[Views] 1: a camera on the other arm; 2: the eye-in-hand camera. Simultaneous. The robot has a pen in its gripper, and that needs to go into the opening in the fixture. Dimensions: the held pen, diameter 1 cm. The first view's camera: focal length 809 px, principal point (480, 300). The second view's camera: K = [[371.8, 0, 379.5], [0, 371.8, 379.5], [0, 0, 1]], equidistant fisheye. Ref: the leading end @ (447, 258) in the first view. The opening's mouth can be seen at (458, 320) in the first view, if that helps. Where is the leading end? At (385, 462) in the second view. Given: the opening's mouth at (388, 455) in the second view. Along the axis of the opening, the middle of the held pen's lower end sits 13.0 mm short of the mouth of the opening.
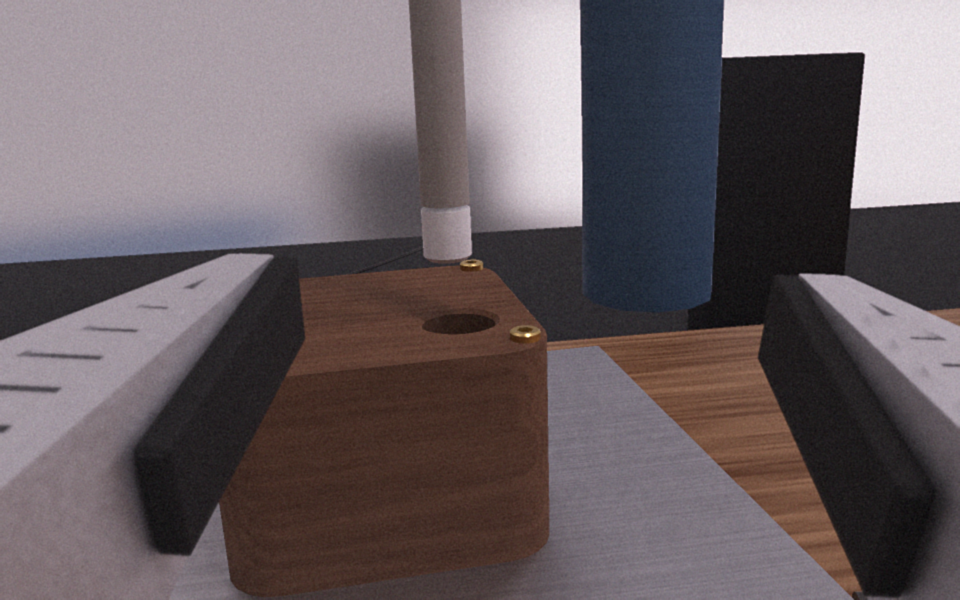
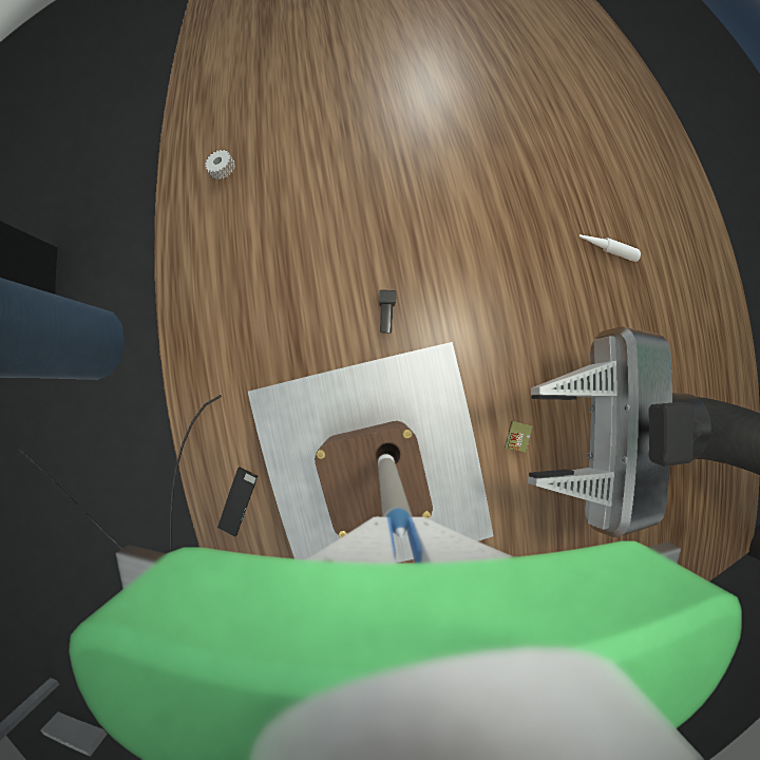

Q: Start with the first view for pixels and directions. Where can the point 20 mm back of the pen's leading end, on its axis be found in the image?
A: (443, 162)

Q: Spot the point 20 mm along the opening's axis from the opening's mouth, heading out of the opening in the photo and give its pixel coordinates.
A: (454, 227)

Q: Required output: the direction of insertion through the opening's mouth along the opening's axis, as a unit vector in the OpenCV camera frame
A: [0.04, 0.96, 0.29]

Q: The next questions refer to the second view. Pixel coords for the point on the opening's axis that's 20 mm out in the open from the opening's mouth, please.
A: (389, 461)

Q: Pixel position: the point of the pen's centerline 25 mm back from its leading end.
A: (387, 471)

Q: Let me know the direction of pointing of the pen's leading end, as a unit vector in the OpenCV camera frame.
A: [-0.02, 0.02, 1.00]

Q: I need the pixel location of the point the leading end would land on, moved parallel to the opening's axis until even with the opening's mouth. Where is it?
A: (385, 458)

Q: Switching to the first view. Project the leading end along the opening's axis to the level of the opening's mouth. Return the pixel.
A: (450, 317)

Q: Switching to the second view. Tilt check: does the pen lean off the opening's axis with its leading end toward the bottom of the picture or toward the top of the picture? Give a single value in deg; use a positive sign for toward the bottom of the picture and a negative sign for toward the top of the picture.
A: 0

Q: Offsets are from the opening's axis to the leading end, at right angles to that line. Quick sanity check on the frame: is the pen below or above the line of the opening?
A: Below

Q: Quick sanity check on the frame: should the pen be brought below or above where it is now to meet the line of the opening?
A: Above

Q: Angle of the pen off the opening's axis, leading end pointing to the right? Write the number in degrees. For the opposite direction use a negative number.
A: 0
